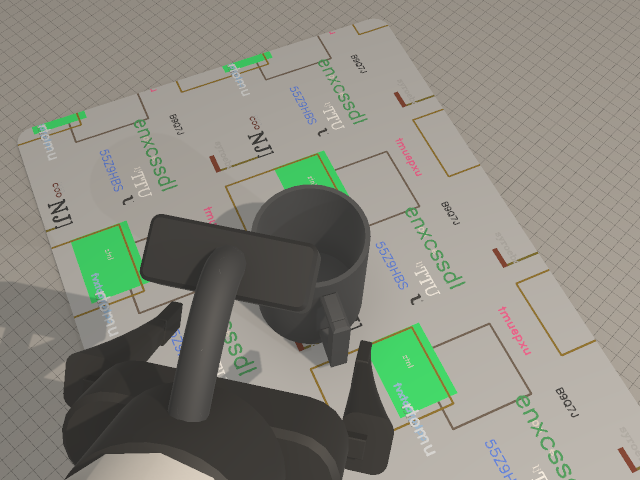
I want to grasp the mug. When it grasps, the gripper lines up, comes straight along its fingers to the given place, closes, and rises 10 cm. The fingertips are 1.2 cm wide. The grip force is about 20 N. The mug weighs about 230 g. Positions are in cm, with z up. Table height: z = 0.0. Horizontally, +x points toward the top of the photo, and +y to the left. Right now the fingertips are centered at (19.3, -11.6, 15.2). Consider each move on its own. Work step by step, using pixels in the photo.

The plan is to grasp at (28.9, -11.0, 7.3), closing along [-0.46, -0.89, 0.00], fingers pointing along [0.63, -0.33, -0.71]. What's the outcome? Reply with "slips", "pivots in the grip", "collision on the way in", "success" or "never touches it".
Open fingertips: (207, 221) and (333, 280)
Their height above the table: 7.3 cm
Way in: a finger hits the mug at (325, 285).
Answer: collision on the way in

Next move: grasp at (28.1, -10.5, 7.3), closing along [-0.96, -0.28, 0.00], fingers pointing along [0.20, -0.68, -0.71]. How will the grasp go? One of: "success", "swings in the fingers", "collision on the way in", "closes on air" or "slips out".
Open fingertips: (244, 201) and (280, 324)
Their height above the table: 7.3 cm
Way in: clear.
The fingers overlap it by 1.3 cm from their tips.
They meet a corner or a slope.
That's too steep for friction to hold.
Answer: slips out

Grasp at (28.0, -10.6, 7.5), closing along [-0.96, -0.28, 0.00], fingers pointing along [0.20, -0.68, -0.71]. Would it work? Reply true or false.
Open fingertips: (245, 202) and (281, 325)
Their height above the table: 7.5 cm
Way in: clear.
The fingers overlap it by 1.3 cm from their tips.
They meet a corner or a slope.
That's too steep for friction to hold.
Answer: false

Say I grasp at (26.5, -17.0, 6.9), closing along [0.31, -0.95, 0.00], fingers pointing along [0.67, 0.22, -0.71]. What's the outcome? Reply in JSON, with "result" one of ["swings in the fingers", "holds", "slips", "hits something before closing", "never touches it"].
Open fingertips: (286, 305) and (424, 265)
Their height above the table: 6.9 cm
Way in: clear.
The fingers overlap it by 2.2 cm from their tips.
Width at the pads: 2.4 cm
Once gripped, the pads press on it head-on.
Weight: about 230 g
Center of mass: (313, 278)
The pads can hold that.
Answer: {"result": "holds"}

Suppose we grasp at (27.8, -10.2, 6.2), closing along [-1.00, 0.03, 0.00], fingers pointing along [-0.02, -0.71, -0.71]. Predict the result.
Open fingertips: (253, 338) and (262, 211)
Their height above the table: 6.2 cm
Way in: clear.
The fingers overlap it by 1.1 cm from their tips.
They only catch its edge, so the first finger pushes it aside.
Answer: A finger catches its edge, and pushes it aside.

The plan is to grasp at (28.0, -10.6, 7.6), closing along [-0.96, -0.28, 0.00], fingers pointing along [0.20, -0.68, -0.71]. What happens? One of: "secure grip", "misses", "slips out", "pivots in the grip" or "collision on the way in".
Open fingertips: (246, 200) and (282, 324)
Their height above the table: 7.6 cm
Way in: clear.
The fingers overlap it by 1.5 cm from their tips.
They meet a corner or a slope.
That's too steep for friction to hold.
Answer: slips out
